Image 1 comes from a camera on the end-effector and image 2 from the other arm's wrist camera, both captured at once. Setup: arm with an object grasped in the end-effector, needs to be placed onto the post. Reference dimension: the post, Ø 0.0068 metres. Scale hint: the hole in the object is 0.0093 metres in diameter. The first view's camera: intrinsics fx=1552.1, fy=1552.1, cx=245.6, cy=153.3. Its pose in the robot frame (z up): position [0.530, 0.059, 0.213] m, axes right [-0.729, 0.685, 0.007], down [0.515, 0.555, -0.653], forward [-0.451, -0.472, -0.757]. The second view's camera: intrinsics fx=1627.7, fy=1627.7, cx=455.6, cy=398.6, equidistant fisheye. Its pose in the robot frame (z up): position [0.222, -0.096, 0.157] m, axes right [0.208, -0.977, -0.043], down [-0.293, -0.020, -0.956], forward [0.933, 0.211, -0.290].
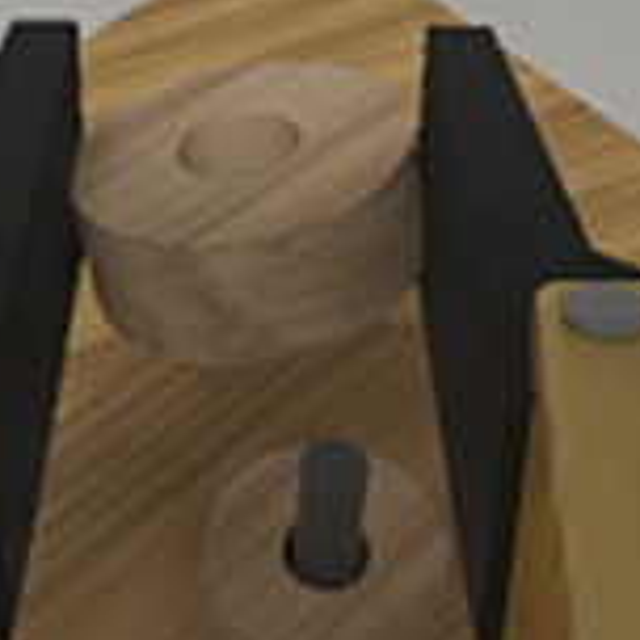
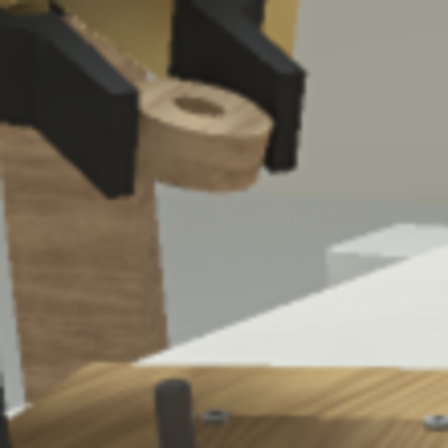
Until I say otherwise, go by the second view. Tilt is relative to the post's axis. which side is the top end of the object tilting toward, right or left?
right
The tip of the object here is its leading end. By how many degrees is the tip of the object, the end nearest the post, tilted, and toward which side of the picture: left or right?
16.5° to the left
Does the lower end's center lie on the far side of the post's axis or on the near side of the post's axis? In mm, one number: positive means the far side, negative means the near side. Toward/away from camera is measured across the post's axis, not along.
+6
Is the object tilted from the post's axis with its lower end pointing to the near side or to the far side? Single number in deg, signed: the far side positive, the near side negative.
+13.2
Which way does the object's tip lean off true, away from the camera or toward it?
Away
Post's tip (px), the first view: (334, 464)
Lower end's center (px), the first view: (260, 260)
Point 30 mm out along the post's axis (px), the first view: (353, 278)
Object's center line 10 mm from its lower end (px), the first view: (239, 149)
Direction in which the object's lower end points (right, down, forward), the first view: [0.16, 0.85, 0.50]
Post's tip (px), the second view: (171, 382)
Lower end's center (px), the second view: (185, 162)
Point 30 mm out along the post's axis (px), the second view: (156, 211)
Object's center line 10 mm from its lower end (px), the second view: (198, 108)
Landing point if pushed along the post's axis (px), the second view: (202, 370)
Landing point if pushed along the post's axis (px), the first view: (255, 496)
